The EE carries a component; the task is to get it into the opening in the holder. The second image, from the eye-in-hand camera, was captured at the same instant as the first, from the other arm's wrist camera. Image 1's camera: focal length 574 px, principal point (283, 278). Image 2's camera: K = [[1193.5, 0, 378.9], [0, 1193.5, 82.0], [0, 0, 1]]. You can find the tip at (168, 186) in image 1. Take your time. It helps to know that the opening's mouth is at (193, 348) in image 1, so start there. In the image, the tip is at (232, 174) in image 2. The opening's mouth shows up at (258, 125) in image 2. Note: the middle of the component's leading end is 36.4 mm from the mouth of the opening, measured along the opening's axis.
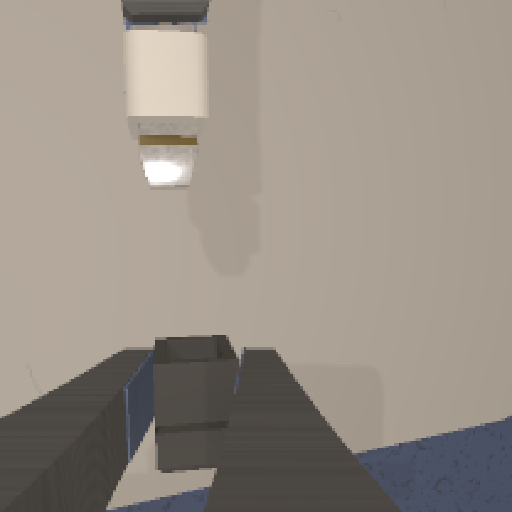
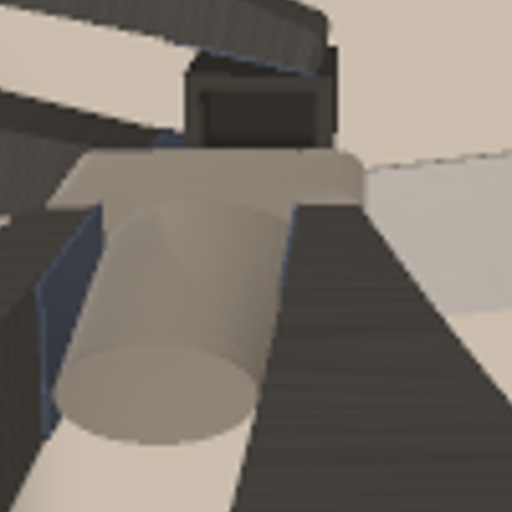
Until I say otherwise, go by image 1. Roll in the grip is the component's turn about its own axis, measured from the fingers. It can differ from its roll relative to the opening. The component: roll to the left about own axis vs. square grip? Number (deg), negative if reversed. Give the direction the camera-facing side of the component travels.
0
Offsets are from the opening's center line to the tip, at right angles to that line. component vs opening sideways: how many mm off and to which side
4.2 mm, left
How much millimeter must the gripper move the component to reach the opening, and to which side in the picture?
4.2 mm to the right
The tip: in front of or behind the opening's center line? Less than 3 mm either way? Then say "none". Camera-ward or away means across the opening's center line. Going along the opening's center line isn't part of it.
none
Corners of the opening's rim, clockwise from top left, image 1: (166, 340), (215, 337), (223, 356), (166, 360)
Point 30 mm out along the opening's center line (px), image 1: (189, 216)
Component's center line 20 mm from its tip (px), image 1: (165, 93)
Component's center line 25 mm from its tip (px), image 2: (207, 244)
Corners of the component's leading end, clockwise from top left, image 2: (182, 147), (279, 147), (280, 200), (185, 201)
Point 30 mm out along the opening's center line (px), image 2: (238, 186)
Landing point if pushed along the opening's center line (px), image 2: (257, 101)
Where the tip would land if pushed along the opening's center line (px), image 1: (174, 349)
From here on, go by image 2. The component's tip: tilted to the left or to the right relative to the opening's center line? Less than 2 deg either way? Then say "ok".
ok
